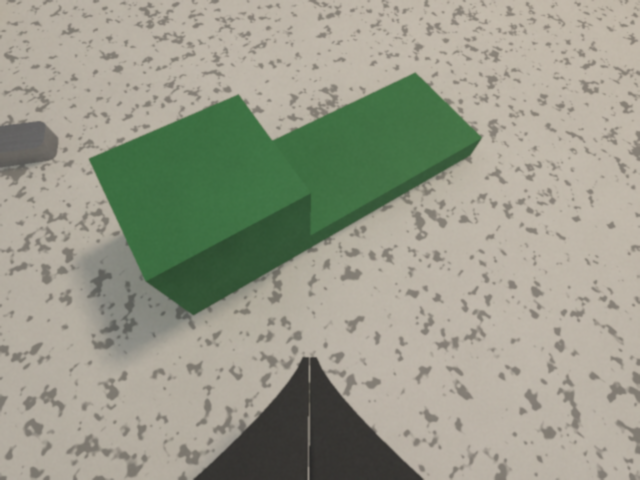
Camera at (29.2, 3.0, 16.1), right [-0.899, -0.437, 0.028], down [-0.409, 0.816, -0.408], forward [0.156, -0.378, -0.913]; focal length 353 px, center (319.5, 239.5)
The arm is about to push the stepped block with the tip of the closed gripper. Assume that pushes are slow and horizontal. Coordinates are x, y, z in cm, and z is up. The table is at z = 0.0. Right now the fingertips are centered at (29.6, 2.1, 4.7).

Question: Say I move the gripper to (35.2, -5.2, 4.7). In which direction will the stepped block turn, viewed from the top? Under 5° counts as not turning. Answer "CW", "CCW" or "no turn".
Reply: no turn

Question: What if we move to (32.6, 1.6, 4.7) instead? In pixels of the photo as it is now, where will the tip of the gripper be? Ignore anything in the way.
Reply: (235, 306)

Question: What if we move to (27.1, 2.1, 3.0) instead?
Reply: (375, 401)

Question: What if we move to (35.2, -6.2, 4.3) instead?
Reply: (280, 122)

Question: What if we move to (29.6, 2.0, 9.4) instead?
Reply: (312, 335)

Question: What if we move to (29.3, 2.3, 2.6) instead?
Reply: (315, 379)

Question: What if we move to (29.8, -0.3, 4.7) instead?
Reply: (338, 292)
